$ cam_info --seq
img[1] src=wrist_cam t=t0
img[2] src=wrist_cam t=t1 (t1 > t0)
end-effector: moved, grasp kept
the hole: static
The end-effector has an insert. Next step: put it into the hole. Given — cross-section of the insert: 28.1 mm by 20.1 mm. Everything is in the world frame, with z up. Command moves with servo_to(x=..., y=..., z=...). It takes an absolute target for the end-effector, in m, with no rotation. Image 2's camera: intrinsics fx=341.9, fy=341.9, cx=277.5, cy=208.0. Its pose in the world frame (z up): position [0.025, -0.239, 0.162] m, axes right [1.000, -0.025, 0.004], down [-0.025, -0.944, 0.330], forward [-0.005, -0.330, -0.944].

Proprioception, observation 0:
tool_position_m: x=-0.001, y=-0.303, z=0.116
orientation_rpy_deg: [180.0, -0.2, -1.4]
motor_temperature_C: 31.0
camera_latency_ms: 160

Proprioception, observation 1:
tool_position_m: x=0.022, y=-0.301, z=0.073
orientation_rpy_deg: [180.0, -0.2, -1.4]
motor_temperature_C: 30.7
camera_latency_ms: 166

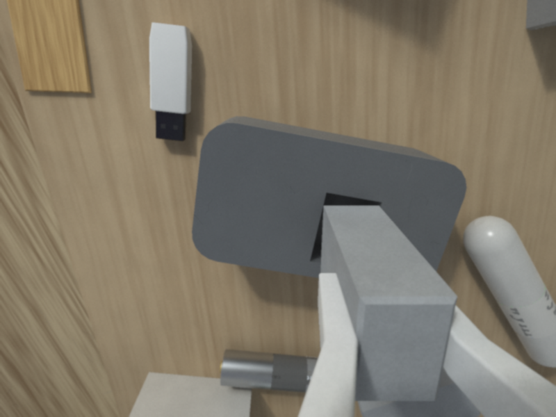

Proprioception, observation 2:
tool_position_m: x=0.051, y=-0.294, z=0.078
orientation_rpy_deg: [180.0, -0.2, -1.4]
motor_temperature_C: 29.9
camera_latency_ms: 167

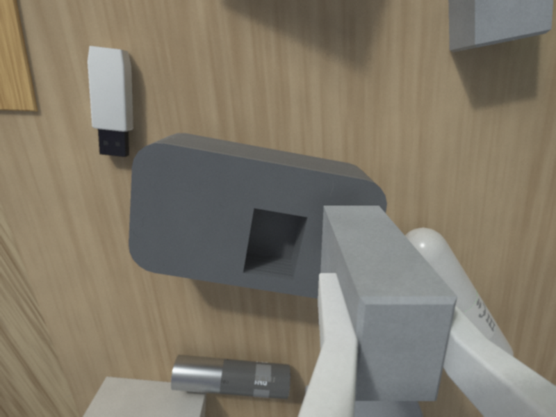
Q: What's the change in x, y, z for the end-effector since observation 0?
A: x=0.052, y=0.009, z=-0.038

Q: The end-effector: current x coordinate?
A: 0.051 m
